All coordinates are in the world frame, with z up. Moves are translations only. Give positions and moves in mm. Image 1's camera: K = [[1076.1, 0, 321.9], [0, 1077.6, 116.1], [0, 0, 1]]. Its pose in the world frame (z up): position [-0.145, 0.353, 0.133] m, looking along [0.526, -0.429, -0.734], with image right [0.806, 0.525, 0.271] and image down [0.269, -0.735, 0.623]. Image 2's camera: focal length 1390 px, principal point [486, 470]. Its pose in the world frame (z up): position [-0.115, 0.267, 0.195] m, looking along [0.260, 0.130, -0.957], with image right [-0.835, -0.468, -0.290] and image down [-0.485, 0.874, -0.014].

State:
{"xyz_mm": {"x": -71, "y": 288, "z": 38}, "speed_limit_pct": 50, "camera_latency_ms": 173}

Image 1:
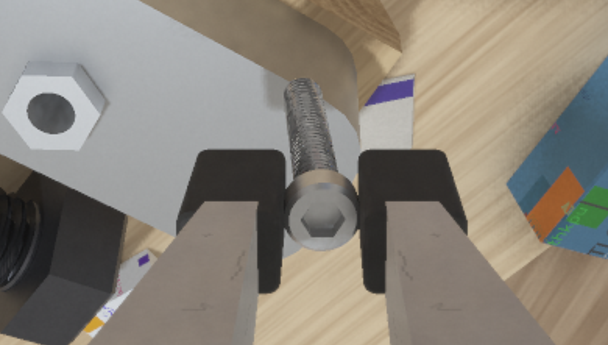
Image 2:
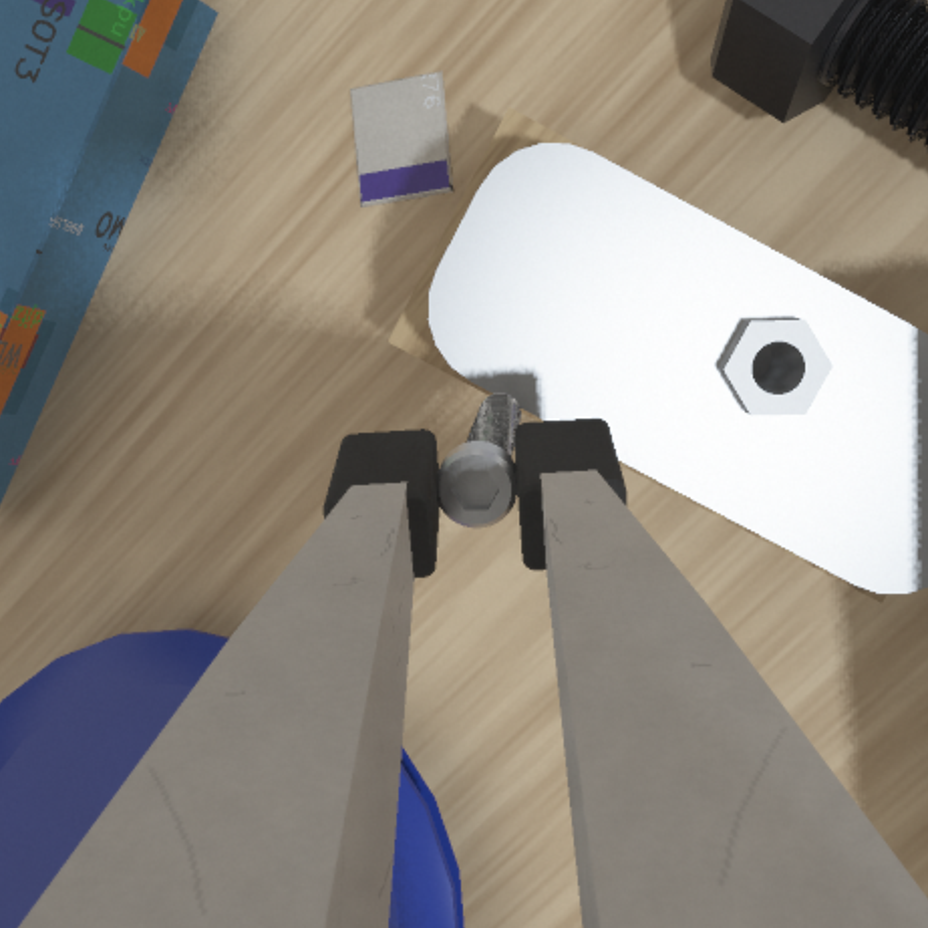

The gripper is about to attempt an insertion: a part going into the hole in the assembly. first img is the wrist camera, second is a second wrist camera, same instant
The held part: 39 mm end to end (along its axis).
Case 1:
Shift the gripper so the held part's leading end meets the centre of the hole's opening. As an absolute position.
{"x": -100, "y": 265, "z": 28}
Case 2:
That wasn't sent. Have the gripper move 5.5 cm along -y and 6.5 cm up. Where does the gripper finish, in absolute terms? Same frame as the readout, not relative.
{"x": -71, "y": 233, "z": 103}
